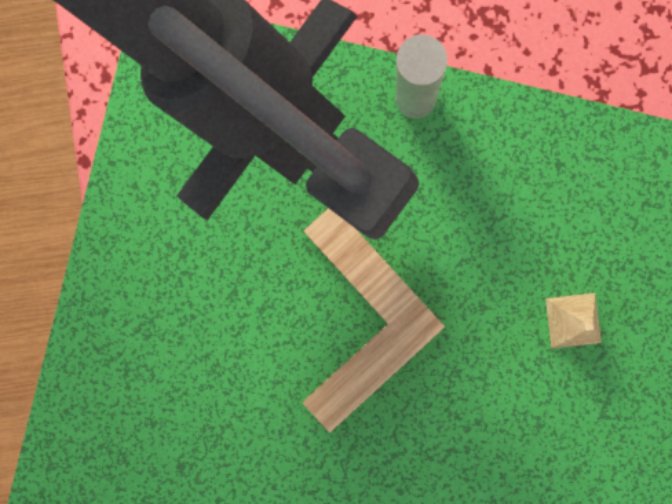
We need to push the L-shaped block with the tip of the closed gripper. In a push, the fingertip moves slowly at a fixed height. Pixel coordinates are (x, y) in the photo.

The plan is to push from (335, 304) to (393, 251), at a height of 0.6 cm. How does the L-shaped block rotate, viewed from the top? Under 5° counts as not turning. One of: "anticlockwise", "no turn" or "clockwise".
clockwise
